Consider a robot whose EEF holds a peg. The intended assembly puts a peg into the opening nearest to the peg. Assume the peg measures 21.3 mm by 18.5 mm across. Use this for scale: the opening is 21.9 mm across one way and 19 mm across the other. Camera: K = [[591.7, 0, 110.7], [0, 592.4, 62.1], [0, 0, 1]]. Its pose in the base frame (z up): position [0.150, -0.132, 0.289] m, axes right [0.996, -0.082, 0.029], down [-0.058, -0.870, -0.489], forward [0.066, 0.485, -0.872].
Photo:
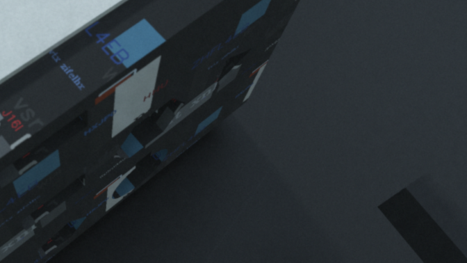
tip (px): (403, 188)
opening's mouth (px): (233, 65)
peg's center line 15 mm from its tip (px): (435, 225)
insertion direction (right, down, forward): [-0.63, -0.69, 0.36]
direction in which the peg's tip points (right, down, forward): [-0.52, -0.75, 0.41]
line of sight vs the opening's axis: 77°
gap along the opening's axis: 71 mm
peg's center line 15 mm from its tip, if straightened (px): (439, 222)
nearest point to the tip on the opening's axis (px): (382, 210)
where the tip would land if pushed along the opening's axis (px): (256, 49)
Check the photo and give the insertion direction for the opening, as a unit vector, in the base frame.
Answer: [-0.56, 0.83, 0.00]
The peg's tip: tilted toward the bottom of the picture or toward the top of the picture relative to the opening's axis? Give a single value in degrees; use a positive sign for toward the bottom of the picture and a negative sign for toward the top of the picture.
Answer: -6
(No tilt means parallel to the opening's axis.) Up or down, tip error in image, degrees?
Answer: Up 6°
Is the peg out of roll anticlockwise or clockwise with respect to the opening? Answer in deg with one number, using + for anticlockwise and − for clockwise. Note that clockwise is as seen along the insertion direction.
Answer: -2
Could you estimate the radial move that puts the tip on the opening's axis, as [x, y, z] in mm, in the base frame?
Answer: [-10.6, -7.3, 1.8]
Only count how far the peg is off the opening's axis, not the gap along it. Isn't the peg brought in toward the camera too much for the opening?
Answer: No
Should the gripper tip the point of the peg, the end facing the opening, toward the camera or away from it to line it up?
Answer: Toward the camera
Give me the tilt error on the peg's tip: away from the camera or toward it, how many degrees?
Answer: Away from the camera, 4°
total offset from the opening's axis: 13 mm
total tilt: 8°
